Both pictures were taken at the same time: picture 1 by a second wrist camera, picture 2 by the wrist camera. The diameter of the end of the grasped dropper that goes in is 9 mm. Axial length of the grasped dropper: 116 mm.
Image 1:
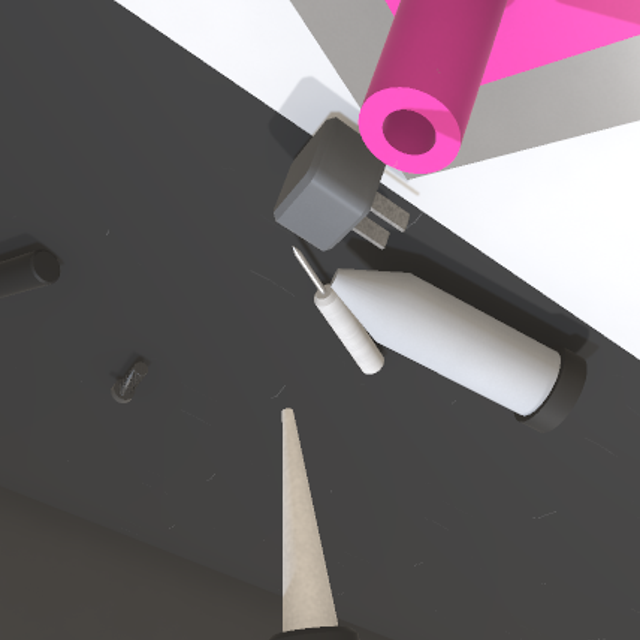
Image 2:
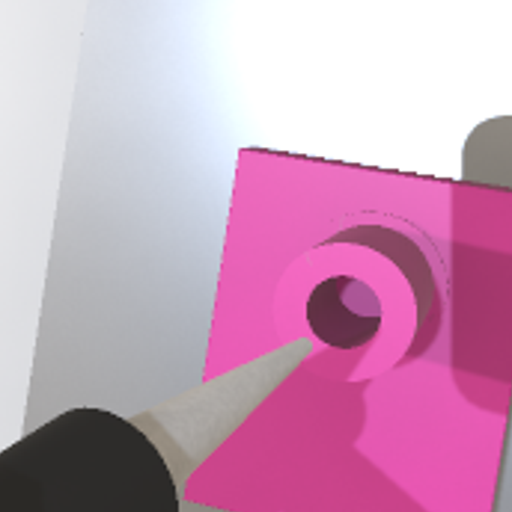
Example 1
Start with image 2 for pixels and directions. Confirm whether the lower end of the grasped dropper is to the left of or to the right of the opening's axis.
right
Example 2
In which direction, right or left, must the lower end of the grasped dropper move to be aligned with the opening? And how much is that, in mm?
left, 3 mm
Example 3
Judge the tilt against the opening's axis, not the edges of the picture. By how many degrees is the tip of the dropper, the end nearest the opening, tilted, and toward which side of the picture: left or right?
20° to the right
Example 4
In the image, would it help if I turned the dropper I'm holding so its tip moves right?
No
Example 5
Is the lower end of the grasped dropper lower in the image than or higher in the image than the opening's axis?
higher
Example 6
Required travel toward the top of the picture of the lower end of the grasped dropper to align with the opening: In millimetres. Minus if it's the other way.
-3
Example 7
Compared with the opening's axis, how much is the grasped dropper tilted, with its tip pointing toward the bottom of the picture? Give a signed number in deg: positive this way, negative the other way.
-13
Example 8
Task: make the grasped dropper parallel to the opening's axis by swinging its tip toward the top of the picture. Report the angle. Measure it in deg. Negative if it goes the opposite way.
-13
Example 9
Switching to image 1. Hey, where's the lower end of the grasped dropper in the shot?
[287, 410]
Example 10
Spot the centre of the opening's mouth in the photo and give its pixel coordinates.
[409, 133]
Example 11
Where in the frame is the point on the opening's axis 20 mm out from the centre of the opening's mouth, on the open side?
[379, 220]
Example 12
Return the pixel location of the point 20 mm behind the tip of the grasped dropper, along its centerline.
[299, 525]
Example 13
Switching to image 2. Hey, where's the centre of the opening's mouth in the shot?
[343, 312]
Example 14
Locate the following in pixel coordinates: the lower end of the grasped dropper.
[305, 345]
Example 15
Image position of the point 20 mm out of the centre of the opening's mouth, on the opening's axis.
[326, 329]
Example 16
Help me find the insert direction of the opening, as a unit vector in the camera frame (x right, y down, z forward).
[0.37, 0.00, 0.93]
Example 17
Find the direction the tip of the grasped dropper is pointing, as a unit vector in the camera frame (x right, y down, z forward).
[0.65, -0.23, 0.72]
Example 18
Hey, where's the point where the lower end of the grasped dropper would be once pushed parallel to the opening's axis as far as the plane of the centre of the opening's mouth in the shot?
[362, 288]
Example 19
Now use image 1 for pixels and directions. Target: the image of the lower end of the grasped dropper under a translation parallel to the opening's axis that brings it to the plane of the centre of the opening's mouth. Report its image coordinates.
[386, 129]
